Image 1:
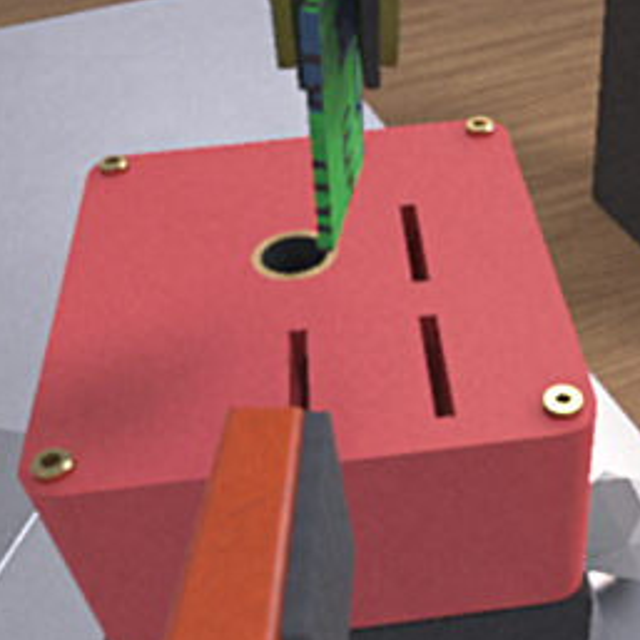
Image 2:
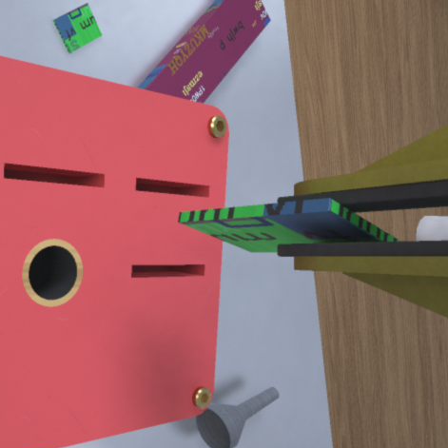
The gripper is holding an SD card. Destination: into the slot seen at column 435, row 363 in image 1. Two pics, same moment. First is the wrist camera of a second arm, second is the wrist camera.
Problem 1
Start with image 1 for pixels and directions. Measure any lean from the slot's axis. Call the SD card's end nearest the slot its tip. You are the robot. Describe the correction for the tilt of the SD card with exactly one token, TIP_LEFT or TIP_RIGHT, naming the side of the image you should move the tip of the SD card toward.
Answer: TIP_RIGHT

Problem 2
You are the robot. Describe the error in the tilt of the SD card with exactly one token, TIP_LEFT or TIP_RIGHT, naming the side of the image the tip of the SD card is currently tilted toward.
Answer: TIP_LEFT

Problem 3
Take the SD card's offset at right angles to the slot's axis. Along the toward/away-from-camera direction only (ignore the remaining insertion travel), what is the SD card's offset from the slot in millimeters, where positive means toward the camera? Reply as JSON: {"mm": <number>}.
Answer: {"mm": -9}

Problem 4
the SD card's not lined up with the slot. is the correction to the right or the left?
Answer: to the right

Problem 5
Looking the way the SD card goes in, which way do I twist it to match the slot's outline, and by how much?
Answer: Counterclockwise, 14.1°

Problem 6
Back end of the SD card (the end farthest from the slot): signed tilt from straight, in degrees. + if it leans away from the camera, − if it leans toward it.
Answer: -3.2°

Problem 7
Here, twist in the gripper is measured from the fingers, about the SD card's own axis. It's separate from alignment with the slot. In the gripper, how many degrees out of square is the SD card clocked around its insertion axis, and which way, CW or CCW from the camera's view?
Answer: 14.1° CW

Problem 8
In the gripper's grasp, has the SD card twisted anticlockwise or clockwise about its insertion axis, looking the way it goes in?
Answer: Clockwise
